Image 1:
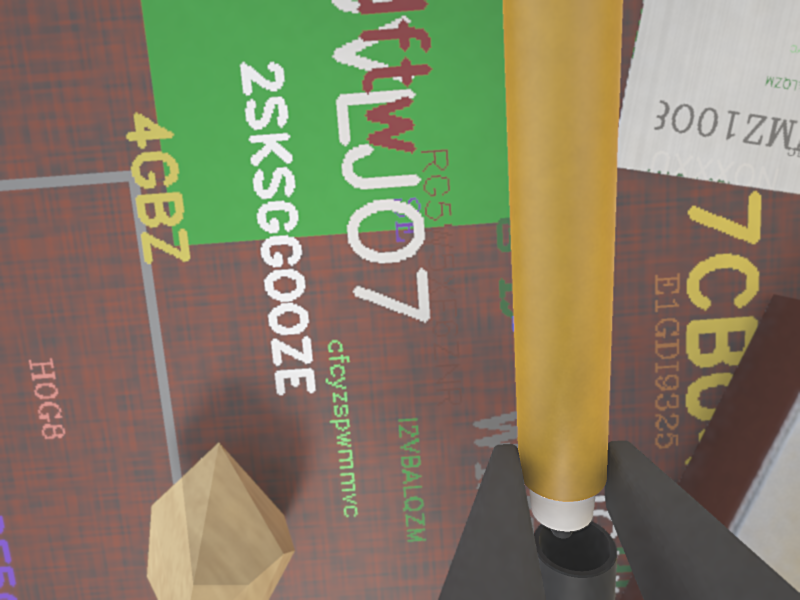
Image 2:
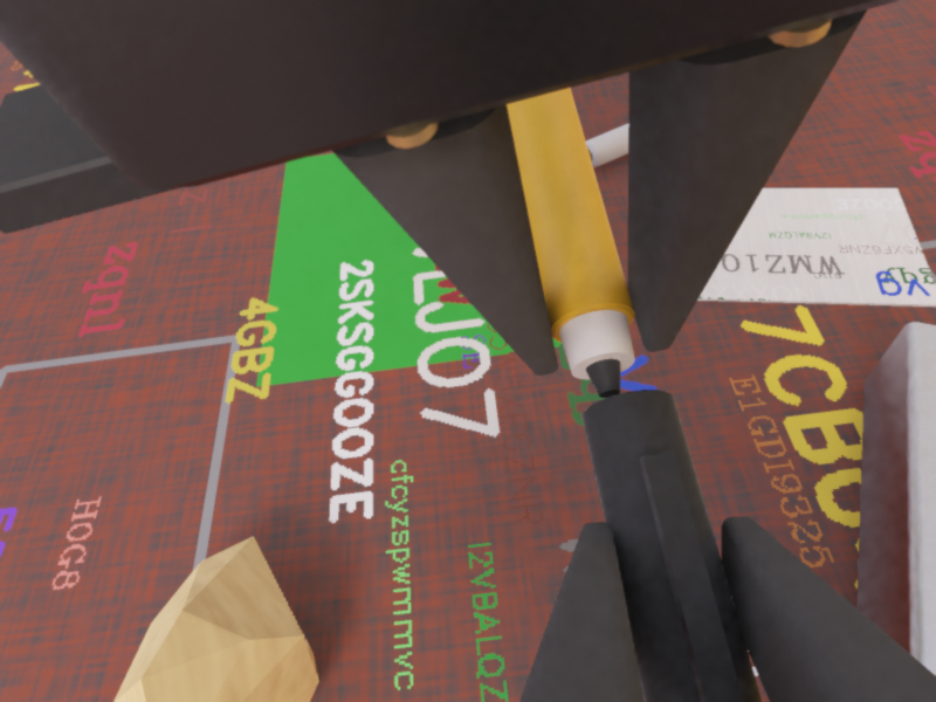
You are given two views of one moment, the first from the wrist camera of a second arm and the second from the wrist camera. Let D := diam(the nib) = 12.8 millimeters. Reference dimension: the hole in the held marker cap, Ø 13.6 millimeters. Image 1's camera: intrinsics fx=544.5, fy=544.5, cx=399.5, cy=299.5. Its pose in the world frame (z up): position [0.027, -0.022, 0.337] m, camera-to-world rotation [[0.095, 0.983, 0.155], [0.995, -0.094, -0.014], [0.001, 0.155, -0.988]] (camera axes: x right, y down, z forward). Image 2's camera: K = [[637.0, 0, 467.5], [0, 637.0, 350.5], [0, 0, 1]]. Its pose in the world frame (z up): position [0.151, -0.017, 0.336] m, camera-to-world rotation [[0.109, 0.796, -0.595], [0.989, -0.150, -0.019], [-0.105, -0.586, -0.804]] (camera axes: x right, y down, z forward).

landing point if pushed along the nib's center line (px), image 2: (622, 391)
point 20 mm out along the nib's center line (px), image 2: (637, 505)
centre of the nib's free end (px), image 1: (561, 531)
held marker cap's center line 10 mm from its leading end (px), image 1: (573, 581)
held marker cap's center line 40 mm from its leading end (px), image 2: (690, 656)
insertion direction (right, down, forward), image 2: [-0.14, -0.89, 0.43]
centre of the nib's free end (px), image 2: (609, 393)
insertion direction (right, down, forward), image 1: [-0.10, -0.93, -0.34]
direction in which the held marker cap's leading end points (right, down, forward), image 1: [-0.10, -0.93, -0.34]

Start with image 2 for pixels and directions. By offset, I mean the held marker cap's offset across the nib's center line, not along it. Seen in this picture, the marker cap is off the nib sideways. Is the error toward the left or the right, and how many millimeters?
Toward the right, 2.3 mm

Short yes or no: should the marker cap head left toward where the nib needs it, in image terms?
Yes
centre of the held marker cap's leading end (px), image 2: (627, 406)
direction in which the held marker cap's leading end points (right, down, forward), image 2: [-0.13, -0.89, 0.43]

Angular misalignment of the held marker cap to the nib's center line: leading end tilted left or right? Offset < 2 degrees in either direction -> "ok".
ok
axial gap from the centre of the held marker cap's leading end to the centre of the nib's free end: 3.0 mm
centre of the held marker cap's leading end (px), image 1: (574, 543)
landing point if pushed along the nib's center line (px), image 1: (574, 531)
